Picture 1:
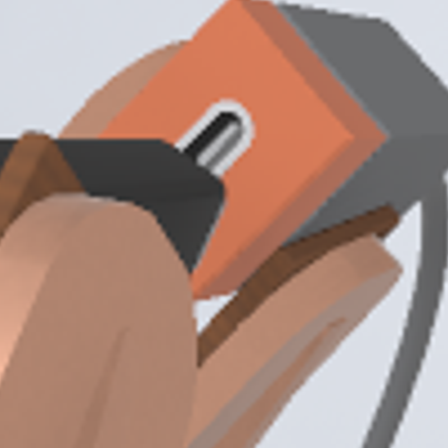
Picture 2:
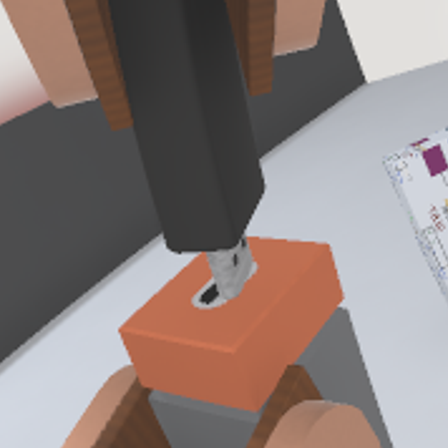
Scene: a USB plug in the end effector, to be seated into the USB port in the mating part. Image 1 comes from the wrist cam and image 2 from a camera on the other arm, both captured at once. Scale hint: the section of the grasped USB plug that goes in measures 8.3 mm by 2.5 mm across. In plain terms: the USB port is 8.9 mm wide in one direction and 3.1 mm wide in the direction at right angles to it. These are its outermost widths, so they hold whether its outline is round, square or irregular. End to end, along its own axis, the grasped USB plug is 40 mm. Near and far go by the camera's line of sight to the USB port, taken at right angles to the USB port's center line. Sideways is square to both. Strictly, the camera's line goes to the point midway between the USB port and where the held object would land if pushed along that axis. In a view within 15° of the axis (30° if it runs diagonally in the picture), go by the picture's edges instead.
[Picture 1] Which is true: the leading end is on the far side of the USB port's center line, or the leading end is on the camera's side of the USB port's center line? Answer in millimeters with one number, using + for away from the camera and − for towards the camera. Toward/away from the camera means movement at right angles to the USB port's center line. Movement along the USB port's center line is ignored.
-0.1
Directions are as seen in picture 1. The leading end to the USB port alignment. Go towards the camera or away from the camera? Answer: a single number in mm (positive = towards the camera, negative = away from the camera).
-0.1
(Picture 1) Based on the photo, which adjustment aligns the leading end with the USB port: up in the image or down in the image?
up
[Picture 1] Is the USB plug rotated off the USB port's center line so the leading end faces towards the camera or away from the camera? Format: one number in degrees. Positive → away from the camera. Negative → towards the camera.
0
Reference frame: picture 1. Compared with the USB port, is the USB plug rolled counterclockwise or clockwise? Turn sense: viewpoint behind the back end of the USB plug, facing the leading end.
counterclockwise
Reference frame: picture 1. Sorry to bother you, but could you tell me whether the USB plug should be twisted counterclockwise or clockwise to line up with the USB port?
Clockwise
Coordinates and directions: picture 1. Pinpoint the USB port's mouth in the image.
(207, 149)
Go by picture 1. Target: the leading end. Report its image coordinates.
(202, 227)
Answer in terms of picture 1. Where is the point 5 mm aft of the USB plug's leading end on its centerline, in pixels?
(174, 231)
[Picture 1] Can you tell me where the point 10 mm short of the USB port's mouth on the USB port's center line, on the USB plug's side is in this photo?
(150, 151)
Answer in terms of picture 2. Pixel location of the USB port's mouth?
(225, 283)
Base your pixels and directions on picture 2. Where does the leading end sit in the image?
(237, 279)
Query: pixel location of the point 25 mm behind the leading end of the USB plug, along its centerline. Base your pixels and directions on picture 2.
(179, 48)
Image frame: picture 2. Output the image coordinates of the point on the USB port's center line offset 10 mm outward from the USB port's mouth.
(200, 203)
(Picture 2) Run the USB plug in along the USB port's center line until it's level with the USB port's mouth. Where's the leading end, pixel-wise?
(246, 306)
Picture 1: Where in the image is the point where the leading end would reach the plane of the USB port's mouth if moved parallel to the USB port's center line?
(220, 225)
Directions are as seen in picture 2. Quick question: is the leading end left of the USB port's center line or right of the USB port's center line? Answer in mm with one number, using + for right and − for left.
+1.5
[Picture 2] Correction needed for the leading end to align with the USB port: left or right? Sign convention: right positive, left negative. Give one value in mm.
-1.5
